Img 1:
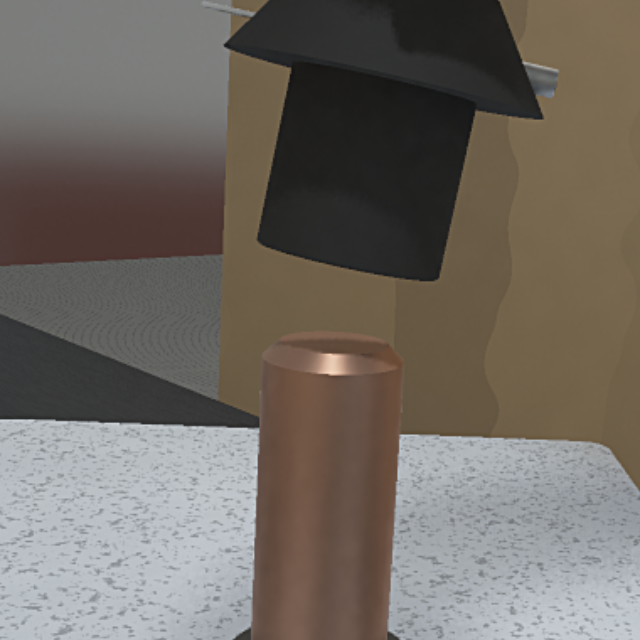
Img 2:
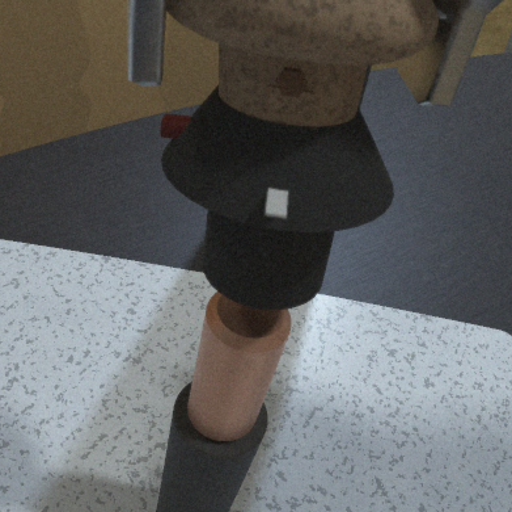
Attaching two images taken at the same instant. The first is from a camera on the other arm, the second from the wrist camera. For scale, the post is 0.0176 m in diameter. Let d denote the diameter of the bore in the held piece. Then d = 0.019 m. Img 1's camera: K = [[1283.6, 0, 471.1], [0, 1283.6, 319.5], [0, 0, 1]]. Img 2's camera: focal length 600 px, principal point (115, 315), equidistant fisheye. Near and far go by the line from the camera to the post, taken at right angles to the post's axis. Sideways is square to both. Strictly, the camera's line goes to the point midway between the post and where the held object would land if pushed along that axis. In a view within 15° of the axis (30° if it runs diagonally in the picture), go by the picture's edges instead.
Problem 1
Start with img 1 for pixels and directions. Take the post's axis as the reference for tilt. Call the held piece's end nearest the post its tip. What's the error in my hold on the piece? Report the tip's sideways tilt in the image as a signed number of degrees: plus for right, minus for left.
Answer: -9°

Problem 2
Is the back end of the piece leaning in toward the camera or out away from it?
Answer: away

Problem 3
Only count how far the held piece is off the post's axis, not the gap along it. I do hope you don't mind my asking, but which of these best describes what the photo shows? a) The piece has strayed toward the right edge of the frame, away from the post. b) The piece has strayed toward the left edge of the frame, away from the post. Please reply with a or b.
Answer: a
